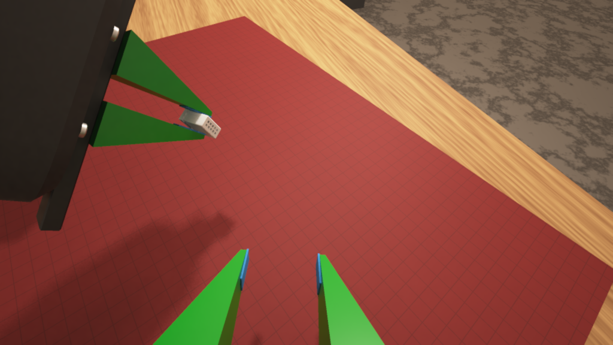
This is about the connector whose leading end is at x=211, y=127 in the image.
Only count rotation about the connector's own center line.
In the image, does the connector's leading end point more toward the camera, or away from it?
toward

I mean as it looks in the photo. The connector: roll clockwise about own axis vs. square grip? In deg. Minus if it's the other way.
17

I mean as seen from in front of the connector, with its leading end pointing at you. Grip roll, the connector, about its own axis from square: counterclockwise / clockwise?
clockwise
